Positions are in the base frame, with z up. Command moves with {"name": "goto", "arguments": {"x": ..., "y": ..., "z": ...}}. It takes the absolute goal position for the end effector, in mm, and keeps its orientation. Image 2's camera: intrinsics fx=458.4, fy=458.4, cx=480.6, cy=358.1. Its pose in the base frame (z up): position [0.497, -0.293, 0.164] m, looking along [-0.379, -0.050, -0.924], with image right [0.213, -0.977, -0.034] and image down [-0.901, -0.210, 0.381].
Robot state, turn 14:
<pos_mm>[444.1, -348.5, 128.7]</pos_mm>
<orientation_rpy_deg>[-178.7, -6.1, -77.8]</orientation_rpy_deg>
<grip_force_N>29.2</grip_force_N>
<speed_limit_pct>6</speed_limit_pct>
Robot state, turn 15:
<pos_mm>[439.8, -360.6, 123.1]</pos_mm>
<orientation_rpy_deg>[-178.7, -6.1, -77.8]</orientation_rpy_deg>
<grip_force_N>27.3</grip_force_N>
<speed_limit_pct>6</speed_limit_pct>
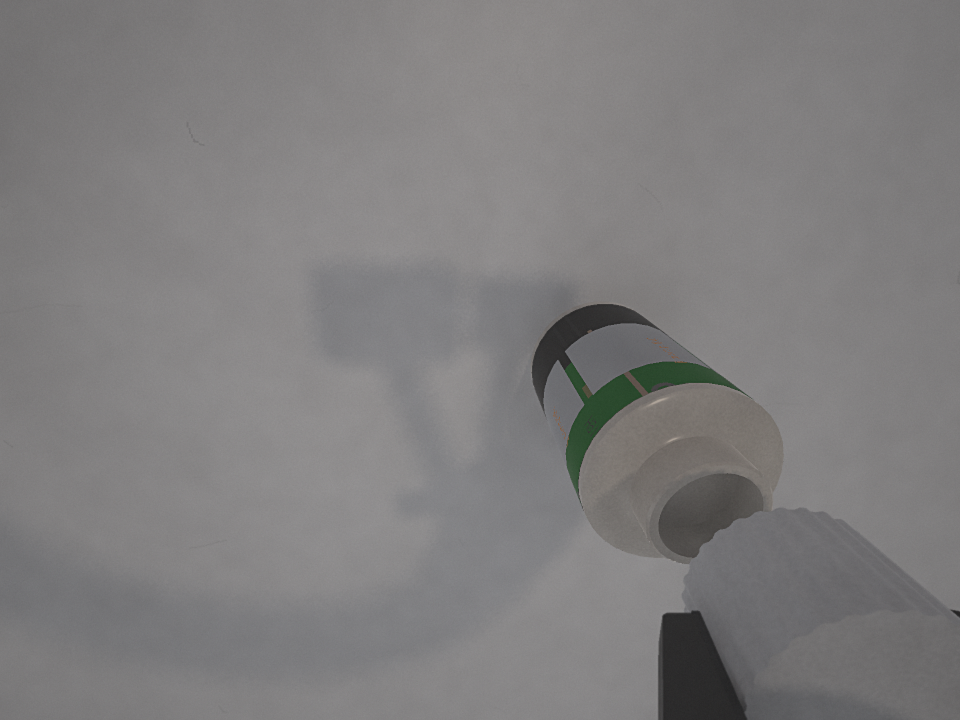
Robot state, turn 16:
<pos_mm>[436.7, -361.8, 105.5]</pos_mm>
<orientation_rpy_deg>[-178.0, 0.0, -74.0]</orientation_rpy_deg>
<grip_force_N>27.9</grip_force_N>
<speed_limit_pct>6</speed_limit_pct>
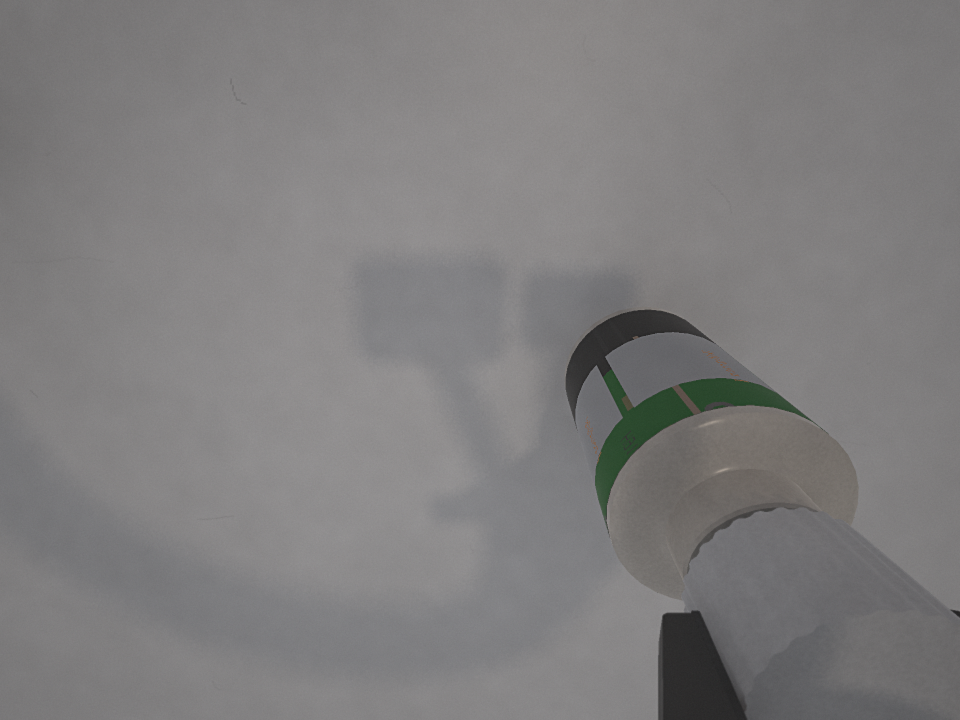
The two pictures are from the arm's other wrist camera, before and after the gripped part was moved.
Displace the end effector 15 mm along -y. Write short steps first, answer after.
Now at [436.7, -361.8, 105.5]
Move by [0.0, -15.0, 0.0]
x: 436.7 + 0.0 = 436.7
y: -361.8 - 15.0 = -376.8
z: 105.5 + 0.0 = 105.5
Answer: {"name": "goto", "arguments": {"x": 436.7, "y": -376.8, "z": 105.5}}
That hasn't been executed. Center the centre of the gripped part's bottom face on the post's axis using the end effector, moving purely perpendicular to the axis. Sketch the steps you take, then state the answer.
Now at [436.7, -361.8, 105.5]
Move by [0.0, -0.3, 0.0]
x: 436.7 + 0.0 = 436.7
y: -361.8 - 0.3 = -362.1
z: 105.5 + 0.0 = 105.5
Answer: {"name": "goto", "arguments": {"x": 436.7, "y": -362.1, "z": 105.5}}
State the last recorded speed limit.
6%
